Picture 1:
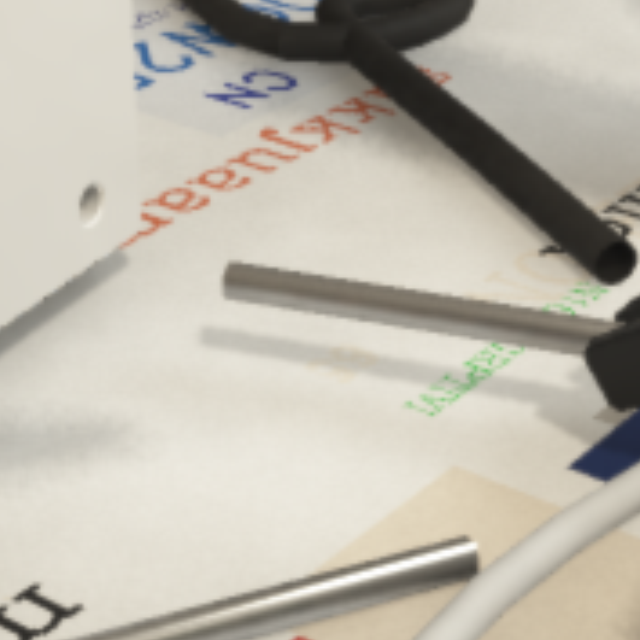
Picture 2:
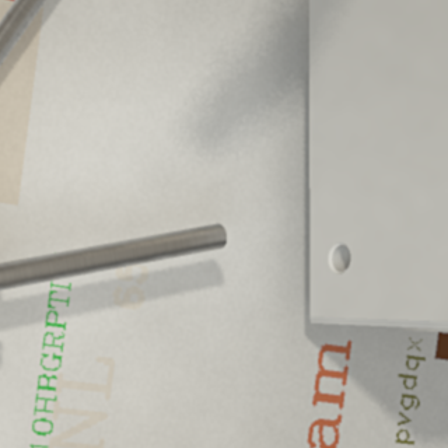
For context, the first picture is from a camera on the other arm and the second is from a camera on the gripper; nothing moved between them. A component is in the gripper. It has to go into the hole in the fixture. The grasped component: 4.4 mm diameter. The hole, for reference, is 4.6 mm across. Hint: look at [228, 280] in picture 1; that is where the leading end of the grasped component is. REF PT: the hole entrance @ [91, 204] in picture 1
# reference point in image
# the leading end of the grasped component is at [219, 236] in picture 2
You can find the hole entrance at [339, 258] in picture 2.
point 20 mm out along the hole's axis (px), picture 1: [236, 241]
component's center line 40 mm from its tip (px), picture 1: [570, 334]
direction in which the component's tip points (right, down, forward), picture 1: [-0.95, -0.18, 0.27]
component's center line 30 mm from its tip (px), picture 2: [56, 266]
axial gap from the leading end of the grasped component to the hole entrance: 21.3 mm
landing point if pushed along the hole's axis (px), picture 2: [327, 235]
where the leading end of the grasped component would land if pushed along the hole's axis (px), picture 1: [73, 240]
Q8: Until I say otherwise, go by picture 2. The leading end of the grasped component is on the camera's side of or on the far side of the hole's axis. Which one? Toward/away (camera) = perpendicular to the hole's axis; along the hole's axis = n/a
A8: far side
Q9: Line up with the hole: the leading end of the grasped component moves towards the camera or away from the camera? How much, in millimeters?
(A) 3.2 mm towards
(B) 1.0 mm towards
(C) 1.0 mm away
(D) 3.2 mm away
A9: A
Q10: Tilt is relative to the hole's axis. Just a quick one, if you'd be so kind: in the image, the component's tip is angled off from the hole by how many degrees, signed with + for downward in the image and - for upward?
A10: -9°
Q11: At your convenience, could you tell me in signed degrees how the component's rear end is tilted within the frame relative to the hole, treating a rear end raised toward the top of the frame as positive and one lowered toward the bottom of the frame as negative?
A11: -9°
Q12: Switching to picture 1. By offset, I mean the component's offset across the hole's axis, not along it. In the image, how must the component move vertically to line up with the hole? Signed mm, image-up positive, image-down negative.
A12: +4.6 mm
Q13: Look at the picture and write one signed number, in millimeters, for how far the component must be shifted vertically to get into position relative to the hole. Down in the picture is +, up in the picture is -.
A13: -4.6 mm
